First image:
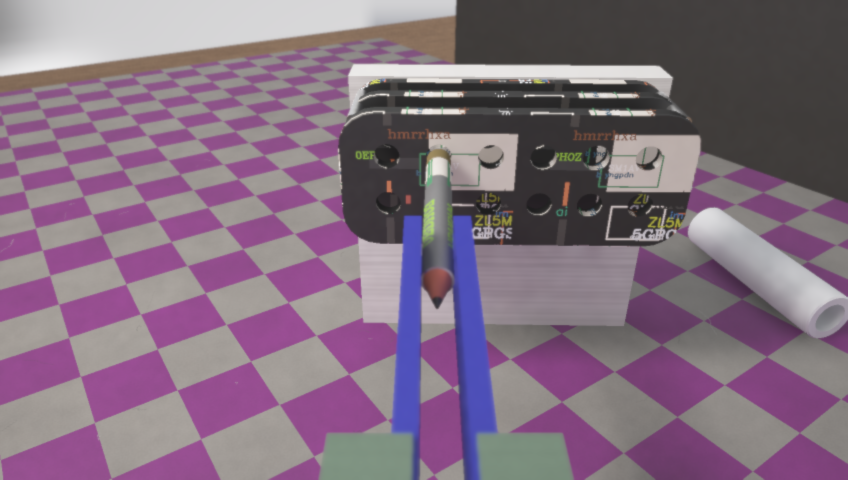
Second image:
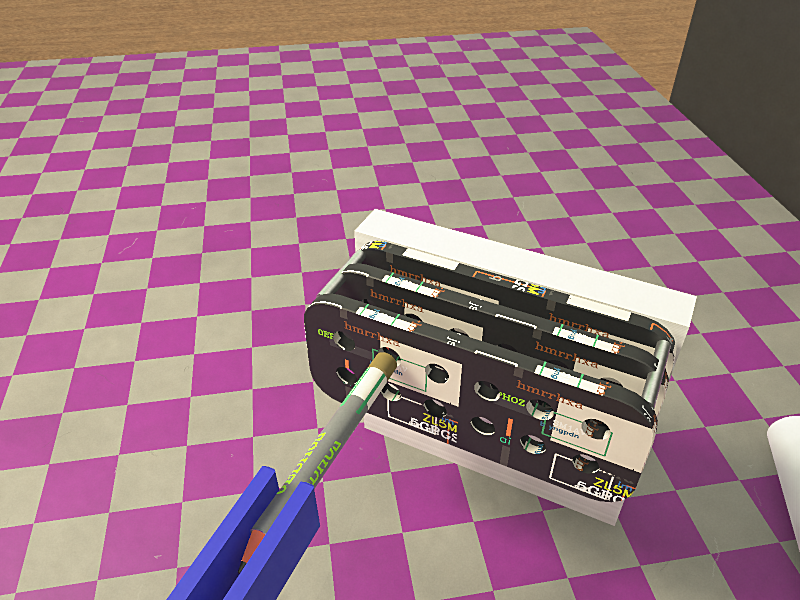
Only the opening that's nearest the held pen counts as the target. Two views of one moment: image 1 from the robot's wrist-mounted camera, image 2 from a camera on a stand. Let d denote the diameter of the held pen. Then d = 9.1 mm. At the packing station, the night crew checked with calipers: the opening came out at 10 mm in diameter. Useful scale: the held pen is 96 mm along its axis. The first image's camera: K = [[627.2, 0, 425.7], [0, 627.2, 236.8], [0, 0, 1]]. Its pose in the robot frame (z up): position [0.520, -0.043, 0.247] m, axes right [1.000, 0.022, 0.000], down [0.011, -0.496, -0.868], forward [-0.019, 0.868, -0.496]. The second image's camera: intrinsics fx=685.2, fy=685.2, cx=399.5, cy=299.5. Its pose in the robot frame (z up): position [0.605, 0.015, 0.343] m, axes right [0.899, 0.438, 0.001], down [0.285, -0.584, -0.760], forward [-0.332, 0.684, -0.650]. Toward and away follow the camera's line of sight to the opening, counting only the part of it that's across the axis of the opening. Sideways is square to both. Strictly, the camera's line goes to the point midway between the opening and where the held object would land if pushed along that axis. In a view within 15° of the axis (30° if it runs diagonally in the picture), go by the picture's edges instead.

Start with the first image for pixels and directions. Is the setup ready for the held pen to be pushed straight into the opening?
Yes. It's lined up and straight, so push it straight in.
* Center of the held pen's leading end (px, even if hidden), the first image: (438, 158)
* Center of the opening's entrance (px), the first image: (438, 156)
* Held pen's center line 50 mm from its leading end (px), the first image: (438, 220)
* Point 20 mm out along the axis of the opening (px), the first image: (438, 178)
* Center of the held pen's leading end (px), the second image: (387, 359)
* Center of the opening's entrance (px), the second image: (389, 357)
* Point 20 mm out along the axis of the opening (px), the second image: (364, 392)
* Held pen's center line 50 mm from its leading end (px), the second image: (320, 455)
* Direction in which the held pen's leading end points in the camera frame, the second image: [0.44, -0.58, 0.68]
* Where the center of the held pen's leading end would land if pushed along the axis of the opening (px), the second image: (389, 357)
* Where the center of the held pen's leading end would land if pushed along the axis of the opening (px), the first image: (438, 157)

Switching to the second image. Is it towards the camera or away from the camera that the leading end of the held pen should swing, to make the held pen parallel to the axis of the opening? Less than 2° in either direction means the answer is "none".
none
